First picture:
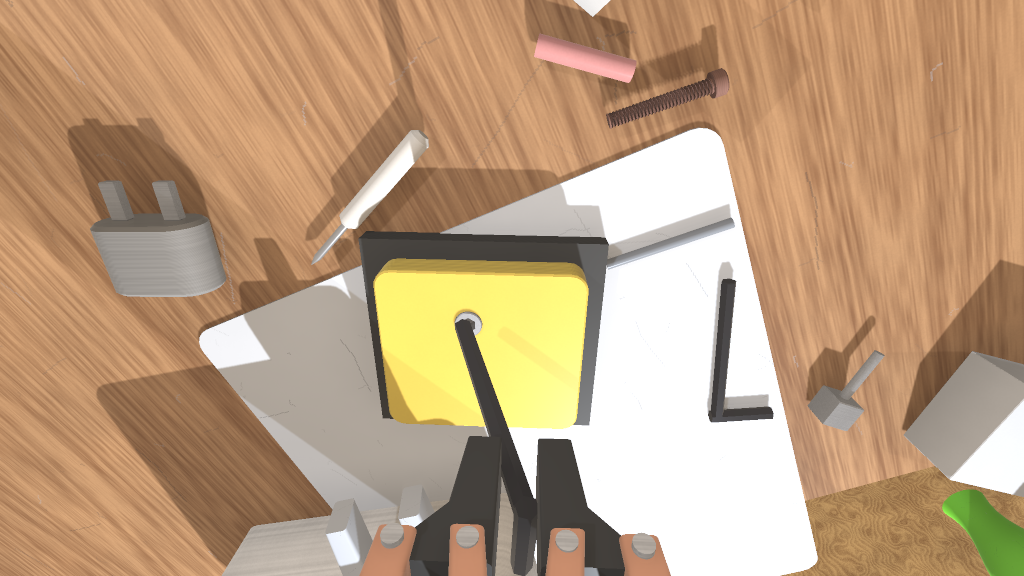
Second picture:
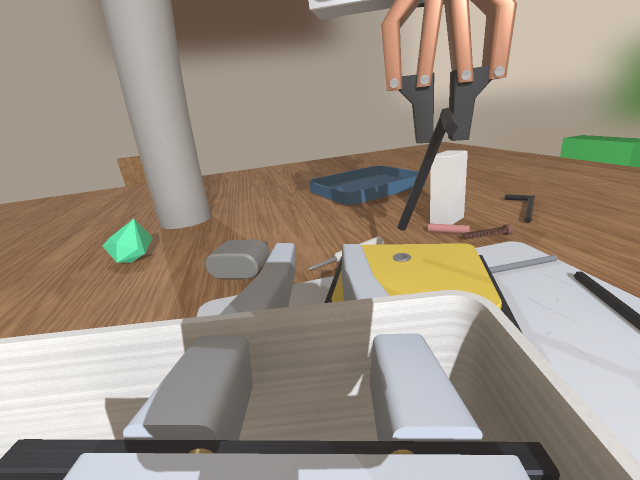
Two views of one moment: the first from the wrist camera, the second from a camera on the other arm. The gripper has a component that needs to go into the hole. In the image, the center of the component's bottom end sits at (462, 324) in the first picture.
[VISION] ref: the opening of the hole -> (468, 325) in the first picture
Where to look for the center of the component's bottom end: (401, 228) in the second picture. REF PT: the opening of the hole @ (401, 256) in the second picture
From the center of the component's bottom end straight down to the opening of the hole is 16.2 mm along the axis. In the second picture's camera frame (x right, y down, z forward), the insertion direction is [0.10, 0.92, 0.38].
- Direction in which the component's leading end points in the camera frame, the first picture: [-0.30, -0.56, 0.78]
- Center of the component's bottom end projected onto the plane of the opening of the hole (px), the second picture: (401, 250)
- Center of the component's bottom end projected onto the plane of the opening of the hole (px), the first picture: (467, 305)
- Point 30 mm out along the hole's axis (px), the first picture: (457, 366)
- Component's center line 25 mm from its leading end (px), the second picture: (414, 196)
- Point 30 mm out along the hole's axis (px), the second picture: (400, 213)

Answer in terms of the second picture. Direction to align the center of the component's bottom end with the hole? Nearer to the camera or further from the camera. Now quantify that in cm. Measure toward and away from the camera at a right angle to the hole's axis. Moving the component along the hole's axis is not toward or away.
0.93 cm nearer

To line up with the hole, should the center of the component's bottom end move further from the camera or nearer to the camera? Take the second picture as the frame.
Nearer

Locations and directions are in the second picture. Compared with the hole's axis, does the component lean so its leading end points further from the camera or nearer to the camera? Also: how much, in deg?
11 deg further
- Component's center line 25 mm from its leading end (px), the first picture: (477, 371)
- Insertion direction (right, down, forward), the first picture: [0.03, -0.42, 0.91]

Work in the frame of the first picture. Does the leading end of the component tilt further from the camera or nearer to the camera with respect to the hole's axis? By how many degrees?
6 deg nearer

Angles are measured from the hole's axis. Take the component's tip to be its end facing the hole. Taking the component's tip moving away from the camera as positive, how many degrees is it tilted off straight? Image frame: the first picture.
-6°

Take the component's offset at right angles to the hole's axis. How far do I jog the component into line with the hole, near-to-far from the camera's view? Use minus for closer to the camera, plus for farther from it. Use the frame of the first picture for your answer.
+9.0 mm

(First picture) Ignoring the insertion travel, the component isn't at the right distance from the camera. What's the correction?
Move it farther from the camera.
